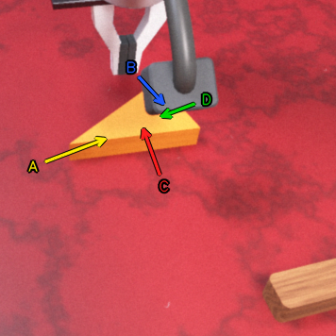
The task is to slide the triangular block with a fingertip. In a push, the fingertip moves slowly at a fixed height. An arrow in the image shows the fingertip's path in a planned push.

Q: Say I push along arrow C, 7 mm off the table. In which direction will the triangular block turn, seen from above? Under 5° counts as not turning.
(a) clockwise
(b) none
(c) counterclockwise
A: b

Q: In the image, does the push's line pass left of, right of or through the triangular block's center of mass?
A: Through it

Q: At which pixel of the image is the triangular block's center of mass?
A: (142, 124)

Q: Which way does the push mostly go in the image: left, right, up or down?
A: up
